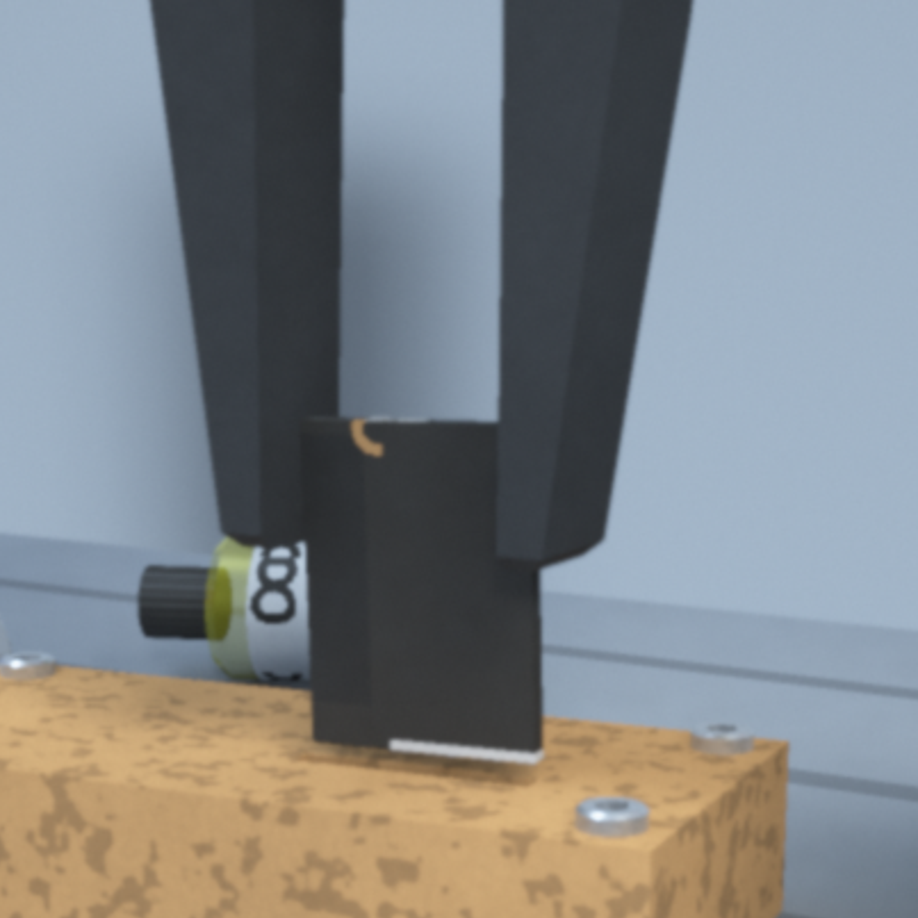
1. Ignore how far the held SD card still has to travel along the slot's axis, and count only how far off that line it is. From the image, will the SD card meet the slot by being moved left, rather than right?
Yes
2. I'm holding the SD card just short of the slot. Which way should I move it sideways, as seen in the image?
Left.
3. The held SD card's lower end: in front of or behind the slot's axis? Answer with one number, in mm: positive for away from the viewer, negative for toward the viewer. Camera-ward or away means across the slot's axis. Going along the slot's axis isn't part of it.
-0.2
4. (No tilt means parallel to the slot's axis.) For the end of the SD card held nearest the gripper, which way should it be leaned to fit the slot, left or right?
right
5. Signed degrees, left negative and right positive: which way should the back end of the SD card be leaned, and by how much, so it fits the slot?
+1.7°
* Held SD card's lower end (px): (426, 751)
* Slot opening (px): (413, 768)
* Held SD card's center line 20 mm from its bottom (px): (420, 547)
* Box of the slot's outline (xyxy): [292, 752, 537, 786]
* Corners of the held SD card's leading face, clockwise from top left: (312, 743), (323, 738), (543, 759), (534, 765)
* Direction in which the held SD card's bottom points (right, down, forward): [0.02, 0.97, 0.23]
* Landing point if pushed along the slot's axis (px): (426, 769)
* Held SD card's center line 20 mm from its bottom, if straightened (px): (426, 546)
